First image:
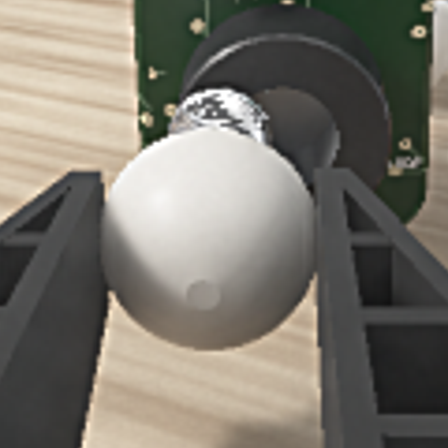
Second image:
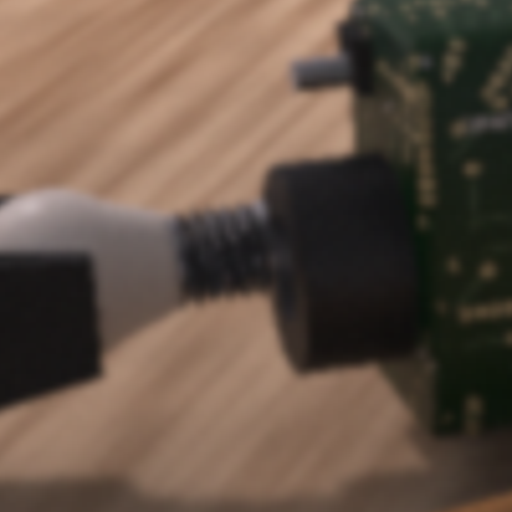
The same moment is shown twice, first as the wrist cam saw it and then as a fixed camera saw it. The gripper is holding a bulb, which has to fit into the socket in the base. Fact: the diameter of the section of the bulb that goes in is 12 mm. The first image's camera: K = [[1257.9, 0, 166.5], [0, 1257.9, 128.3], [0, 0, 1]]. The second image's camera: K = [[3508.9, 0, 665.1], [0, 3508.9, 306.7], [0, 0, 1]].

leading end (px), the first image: (220, 135)
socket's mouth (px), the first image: (281, 140)
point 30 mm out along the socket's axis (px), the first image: (282, 260)
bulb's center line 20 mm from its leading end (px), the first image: (211, 214)
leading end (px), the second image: (267, 246)
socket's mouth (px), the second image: (283, 269)
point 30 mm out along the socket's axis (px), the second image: (26, 302)
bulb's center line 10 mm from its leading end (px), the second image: (184, 259)
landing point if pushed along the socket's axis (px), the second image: (270, 246)
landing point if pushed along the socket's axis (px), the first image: (220, 134)
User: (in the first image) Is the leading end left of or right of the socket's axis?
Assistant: left
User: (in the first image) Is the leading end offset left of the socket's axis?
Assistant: yes
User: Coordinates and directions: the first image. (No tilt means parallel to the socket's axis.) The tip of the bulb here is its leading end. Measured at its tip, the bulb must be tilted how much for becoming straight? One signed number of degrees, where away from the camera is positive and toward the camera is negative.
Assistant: +2°
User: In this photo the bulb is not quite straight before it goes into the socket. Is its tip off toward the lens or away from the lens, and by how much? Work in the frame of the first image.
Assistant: Toward the lens, 2°
